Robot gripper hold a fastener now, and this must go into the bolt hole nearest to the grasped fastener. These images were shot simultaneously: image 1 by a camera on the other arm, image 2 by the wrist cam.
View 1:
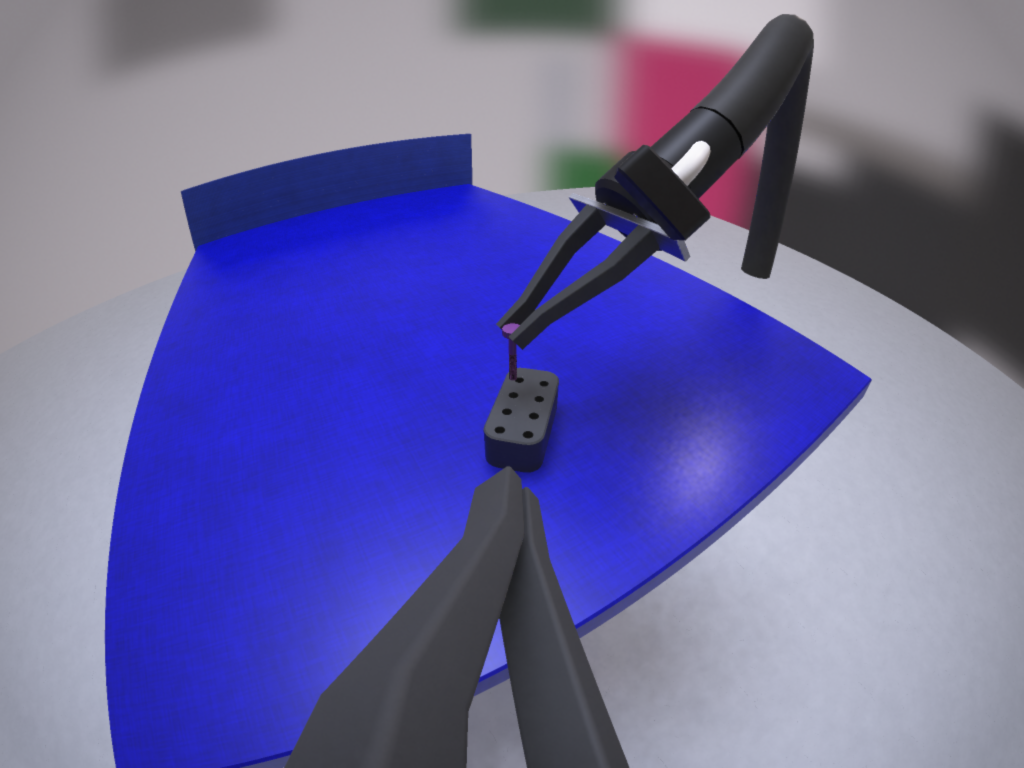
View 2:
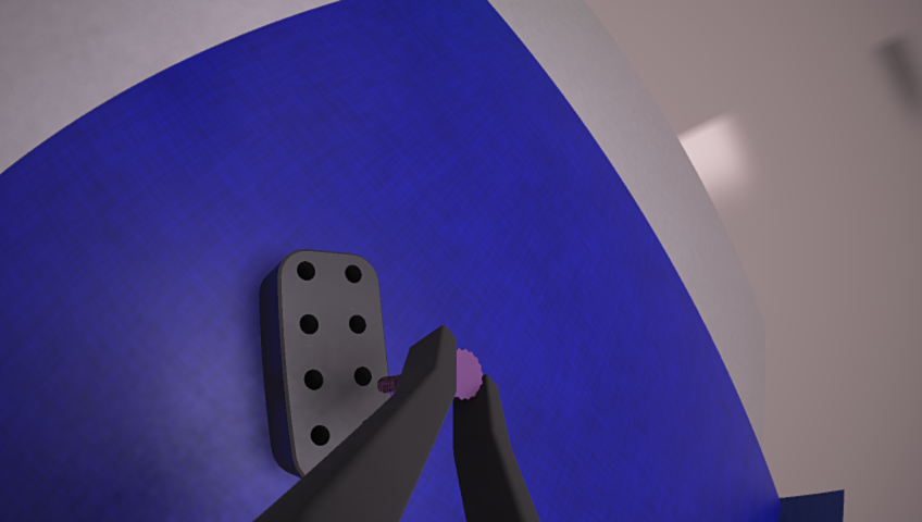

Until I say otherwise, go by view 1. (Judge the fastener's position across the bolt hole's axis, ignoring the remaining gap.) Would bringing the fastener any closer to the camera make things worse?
No
